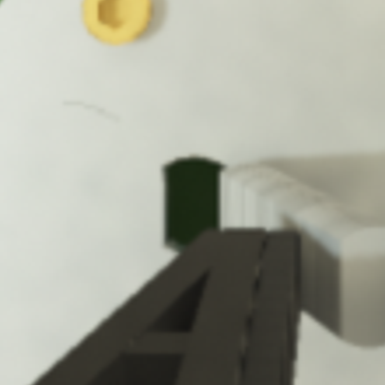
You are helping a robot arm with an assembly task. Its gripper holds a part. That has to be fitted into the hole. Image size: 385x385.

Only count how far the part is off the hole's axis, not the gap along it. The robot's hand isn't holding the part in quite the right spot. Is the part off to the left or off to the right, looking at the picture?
It's off to the right.
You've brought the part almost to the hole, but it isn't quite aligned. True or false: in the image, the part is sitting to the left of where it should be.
False
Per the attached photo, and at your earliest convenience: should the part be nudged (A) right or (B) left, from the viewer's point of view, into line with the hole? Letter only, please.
B
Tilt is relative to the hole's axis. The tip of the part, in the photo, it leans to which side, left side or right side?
left
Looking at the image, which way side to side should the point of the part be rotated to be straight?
Right
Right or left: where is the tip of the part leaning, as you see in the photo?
left
